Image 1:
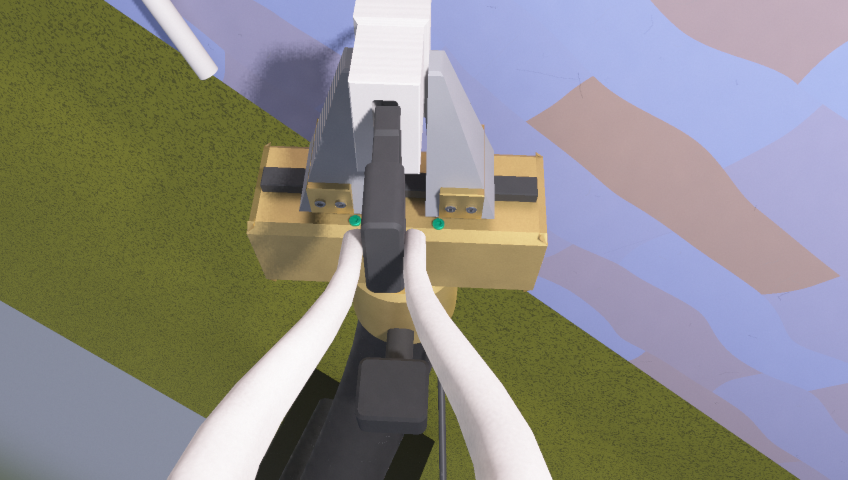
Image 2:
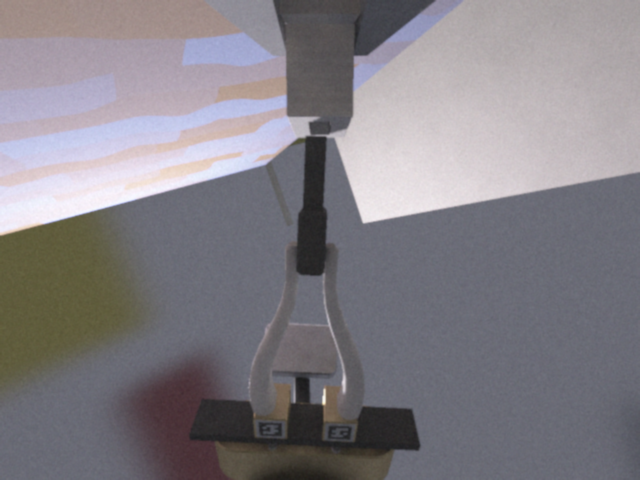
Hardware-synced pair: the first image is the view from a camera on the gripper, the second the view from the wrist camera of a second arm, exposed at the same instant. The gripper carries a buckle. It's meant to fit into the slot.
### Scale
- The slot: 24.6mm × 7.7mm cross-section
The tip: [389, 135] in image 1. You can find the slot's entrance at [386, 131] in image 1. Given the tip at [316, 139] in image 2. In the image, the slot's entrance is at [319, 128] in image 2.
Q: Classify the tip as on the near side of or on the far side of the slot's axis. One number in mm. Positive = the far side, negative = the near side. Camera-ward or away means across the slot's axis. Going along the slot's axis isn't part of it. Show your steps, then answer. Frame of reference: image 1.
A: Image 1: tip at [389, 135], slot at [386, 131]
Image 2: tip at [316, 139], slot at [319, 128]
Let g be the gap along the axis, d the offset away from image 1's camera, and s the offset to the right in image 1
s ≈ 1.0 mm
In image 1 it looks 0.9 mm out along the axis: 0.7 g + 0.72 d = 0.9
In image 2 it looks 3.7 mm out along the axis: 0.98 g - 0.19 d - 0.02 s = 3.7
Solving: g = 3.4 mm, d = -2.1 mm
So: -2.1

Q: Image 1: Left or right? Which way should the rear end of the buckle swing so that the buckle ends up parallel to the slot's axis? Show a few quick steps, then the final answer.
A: Tip at [389, 135]
30 mm back along its center line: [385, 209]
If it were straight, that would be at [380, 213]
The difference has a component of 4.6 px right
At about 3.73 px/mm, that's 4.6 / 3.73 = 1.2 mm
Its rear end leans asin(1.2 / 30) = 2° that way, so its tip points left
So: left

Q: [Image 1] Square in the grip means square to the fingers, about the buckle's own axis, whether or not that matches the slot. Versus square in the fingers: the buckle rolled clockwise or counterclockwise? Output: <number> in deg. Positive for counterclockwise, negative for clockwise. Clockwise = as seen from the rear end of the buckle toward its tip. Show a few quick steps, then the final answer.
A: Across its tip, its midline runs from [376, 135] to [401, 135]
Square in the fingers, that would run from [376, 135] to [401, 135]
So it's rolled about 0°
So: 0

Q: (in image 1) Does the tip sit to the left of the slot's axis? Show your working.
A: Tip at [389, 135], slot at [386, 131]
Gap along the axis ≈ 3.4 mm
Pushed straight in, it lands at [390, 127]
Its miss has a component of 3.3 px right
Scale that way ≈ 3.33 px/mm
Offset = 3.3 / 3.33 = 1.0 mm
So: no

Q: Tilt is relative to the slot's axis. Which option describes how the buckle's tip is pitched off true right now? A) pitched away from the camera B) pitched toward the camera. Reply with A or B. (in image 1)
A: A

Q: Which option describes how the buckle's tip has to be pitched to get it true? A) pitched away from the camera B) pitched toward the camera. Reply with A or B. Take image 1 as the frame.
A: B
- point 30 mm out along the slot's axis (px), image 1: [377, 207]
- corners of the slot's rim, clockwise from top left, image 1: [371, 99], [398, 100], [399, 160], [375, 159]
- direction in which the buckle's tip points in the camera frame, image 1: [0.00, -0.76, 0.65]
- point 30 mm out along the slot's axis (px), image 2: [319, 212]
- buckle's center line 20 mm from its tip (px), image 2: [314, 194]
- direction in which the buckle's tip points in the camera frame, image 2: [0.05, -0.98, -0.18]
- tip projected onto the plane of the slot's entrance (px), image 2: [316, 129]

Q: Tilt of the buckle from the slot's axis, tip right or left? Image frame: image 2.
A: right

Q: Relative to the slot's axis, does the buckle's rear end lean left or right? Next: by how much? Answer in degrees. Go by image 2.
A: left, 3°
